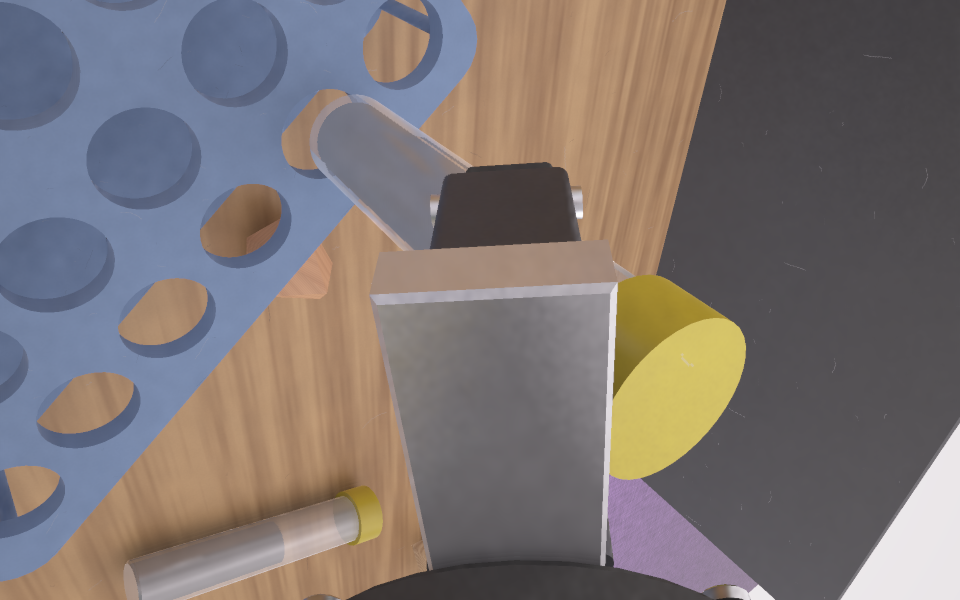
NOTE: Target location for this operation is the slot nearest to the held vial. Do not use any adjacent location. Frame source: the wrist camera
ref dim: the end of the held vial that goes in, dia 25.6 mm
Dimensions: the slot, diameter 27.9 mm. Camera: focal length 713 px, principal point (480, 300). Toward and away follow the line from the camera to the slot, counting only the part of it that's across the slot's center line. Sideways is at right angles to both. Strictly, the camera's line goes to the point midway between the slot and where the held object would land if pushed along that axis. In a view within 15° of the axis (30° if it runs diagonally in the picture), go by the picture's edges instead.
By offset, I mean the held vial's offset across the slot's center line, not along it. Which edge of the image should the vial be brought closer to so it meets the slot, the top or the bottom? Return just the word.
bottom

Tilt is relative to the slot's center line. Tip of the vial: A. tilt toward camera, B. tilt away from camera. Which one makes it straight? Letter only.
A

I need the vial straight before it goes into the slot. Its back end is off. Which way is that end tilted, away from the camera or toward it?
Toward the camera.
